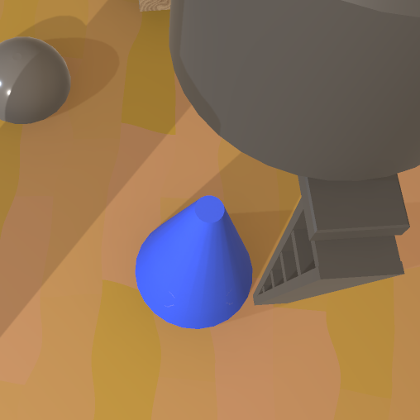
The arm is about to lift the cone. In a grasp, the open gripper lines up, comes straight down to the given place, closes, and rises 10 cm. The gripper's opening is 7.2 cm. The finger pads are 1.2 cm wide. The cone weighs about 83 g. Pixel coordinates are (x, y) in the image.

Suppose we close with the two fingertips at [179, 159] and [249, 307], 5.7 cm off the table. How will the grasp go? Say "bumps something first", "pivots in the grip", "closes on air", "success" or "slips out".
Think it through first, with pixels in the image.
Way in: clear.
The fingers overlap it by 2.5 cm from their tips.
Width at the pads: 2.5 cm
Once gripped, the pads press on it about 15° from head-on.
Weight: about 83 g
Center of mass: [197, 255], 0.4 cm horizontally from the middle of where it's gripped
The pads can hold that.
Answer: success
